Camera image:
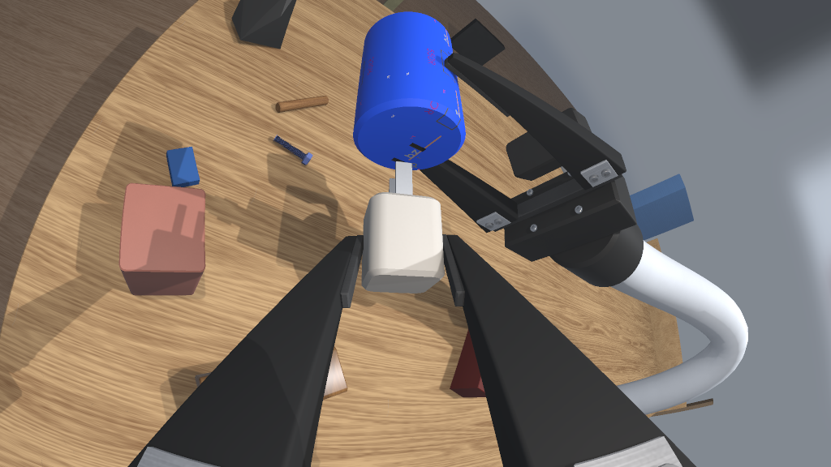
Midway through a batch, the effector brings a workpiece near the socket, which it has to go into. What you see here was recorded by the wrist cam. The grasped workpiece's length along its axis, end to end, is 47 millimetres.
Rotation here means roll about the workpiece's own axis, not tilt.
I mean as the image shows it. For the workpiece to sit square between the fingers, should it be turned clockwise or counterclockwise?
Counterclockwise
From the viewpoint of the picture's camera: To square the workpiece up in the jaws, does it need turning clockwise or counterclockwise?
Counterclockwise
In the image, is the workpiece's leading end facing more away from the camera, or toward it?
Away
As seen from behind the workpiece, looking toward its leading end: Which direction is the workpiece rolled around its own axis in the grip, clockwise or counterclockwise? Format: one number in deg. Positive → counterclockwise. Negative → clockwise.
-13
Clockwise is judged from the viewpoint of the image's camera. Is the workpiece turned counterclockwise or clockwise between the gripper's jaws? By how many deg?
Clockwise, 13 degrees
